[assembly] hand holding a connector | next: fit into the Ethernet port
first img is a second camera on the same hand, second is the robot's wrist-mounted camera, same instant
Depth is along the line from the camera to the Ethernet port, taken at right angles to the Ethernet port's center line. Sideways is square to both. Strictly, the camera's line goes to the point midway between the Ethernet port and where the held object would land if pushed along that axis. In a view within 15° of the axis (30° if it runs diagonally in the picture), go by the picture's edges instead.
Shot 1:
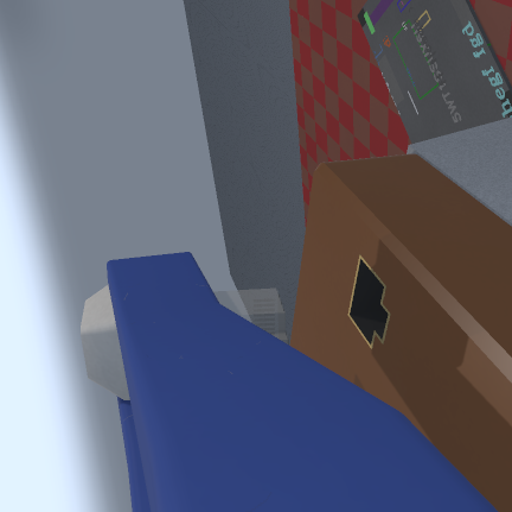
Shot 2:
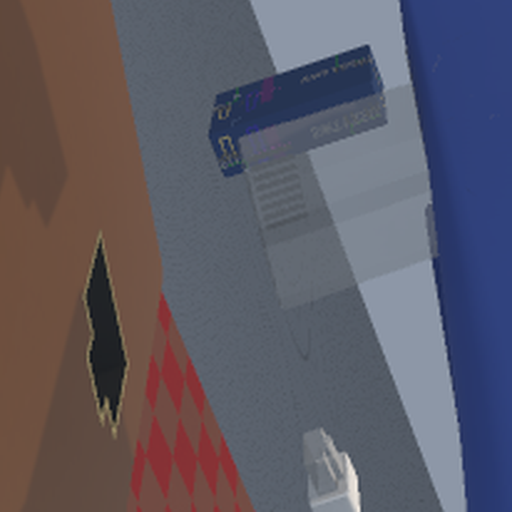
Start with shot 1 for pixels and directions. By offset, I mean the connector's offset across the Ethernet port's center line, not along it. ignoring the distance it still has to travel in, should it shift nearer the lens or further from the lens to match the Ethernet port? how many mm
nearer the lens, 5.6 mm

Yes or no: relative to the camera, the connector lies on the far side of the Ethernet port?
Yes

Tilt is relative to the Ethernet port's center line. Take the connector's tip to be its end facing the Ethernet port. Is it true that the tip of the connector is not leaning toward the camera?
No

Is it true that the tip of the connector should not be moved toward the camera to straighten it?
Yes

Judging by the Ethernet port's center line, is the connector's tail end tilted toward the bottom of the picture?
No

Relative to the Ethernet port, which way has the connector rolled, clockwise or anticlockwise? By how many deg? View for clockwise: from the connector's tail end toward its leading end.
Anticlockwise, 6°

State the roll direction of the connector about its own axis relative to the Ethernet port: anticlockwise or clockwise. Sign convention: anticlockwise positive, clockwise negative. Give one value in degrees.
6
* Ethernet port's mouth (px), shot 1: (365, 301)
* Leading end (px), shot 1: (281, 329)
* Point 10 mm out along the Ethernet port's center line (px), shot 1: (305, 308)
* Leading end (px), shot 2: (257, 224)
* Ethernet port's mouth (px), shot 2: (106, 331)
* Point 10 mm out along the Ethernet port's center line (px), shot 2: (237, 311)
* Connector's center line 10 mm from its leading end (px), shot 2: (380, 183)
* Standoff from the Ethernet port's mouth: 12.4 mm
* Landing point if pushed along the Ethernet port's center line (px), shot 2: (97, 249)
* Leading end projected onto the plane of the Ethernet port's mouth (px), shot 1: (354, 320)
